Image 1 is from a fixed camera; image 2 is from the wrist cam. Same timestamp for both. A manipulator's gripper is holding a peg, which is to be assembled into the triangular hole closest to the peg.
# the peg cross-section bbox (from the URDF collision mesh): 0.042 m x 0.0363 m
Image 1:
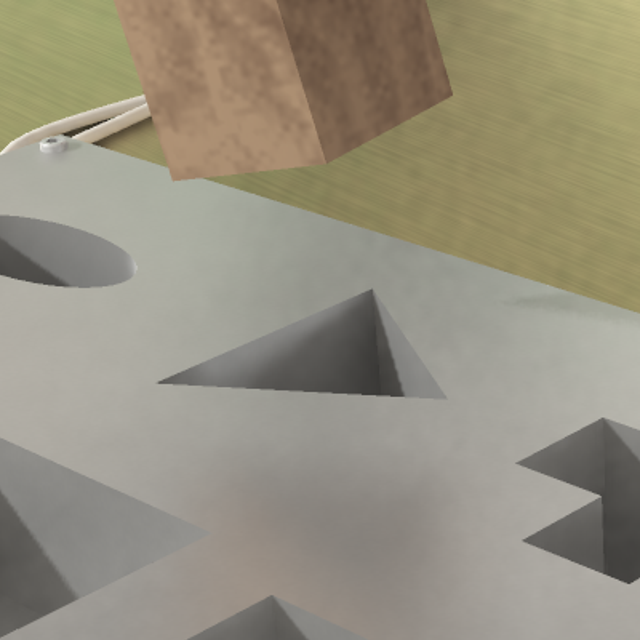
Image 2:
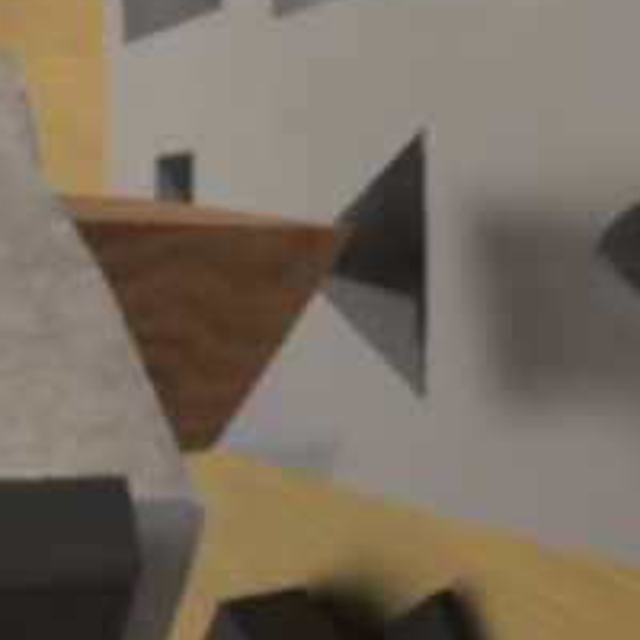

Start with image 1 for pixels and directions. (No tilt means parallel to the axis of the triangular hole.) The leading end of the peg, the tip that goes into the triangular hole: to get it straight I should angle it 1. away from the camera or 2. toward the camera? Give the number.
1
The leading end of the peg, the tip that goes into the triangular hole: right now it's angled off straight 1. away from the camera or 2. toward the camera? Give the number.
2
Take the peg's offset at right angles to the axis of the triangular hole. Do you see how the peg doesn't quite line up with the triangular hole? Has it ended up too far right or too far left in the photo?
It's ended up too far right.
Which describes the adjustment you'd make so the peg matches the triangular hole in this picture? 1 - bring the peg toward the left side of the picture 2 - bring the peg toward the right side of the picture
1
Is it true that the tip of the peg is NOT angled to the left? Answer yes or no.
yes
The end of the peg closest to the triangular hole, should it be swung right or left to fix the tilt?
It should be swung left.
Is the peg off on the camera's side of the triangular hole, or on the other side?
the other side
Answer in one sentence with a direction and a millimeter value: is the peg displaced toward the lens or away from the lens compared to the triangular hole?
It is displaced 3 mm away from the lens.
